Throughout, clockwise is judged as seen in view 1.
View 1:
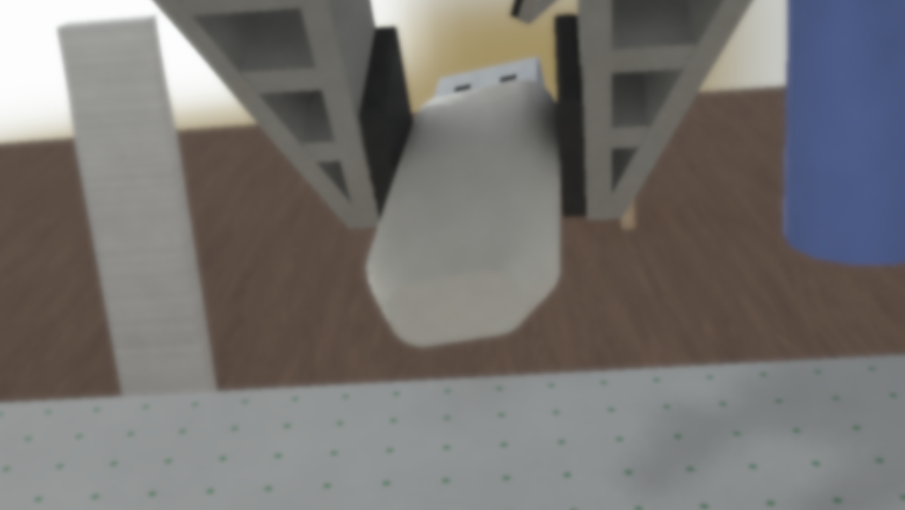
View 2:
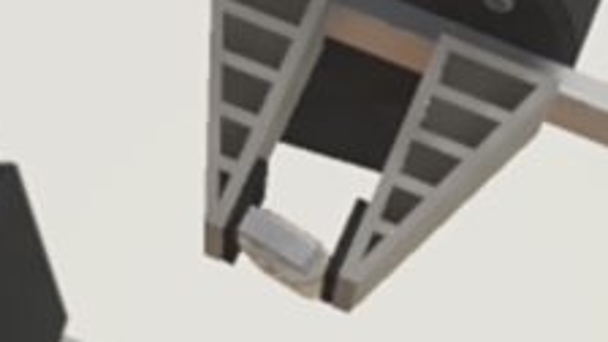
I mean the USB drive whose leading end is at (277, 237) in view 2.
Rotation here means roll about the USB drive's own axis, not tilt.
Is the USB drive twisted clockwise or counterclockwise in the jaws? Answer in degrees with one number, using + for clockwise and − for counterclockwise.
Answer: -10
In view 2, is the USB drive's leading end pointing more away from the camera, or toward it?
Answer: Toward
